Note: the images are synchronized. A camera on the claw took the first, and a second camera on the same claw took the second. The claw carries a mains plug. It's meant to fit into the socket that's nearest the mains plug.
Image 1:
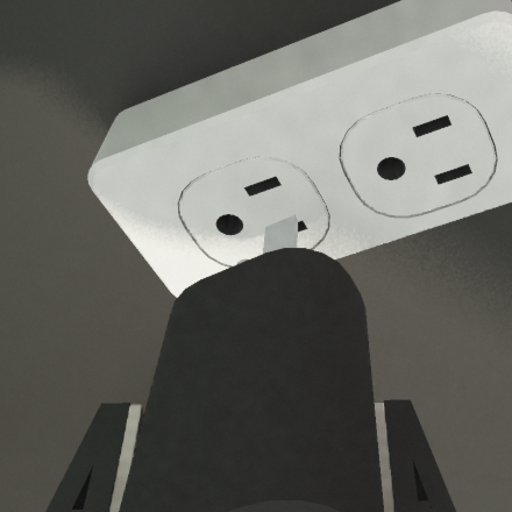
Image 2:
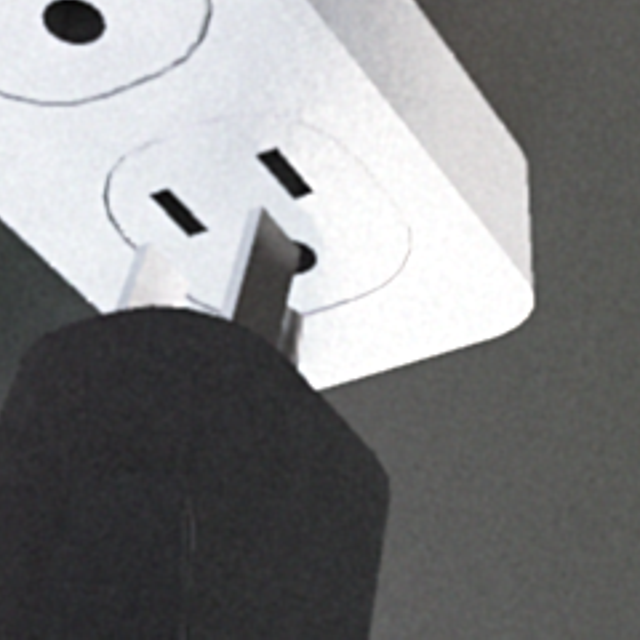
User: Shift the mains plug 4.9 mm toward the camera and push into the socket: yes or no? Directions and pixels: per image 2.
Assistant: No. That move goes the wrong way. Swing the mains plug's rear end 6° right, pivoting on its leading end. Move the mains plug 4.9 mm away from the camera. Then guide it straight in.
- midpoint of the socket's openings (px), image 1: [254, 216]
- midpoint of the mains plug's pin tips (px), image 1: [273, 256]
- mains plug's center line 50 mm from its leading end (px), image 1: [254, 488]
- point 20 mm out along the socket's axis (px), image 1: [243, 286]
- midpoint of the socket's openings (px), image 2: [259, 224]
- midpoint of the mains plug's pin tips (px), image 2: [249, 279]
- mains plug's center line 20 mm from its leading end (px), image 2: [199, 464]
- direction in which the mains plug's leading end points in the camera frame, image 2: [0.15, -0.63, 0.76]
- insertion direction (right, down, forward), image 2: [0.05, -0.65, 0.76]
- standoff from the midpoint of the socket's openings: 10.9 mm
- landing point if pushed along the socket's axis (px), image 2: [261, 191]
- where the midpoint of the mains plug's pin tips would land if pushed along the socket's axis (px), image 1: [277, 219]
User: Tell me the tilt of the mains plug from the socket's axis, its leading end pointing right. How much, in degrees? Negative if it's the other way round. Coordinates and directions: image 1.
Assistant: -1
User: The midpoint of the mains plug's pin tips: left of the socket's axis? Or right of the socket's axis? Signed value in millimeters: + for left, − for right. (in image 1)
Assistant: -4.9
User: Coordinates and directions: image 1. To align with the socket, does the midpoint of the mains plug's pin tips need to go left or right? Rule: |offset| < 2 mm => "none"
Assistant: left
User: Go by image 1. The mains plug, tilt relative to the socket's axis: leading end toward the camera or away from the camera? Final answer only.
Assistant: away
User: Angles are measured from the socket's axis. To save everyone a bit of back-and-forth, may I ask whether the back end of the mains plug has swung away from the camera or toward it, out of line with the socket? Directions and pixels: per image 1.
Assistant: Toward
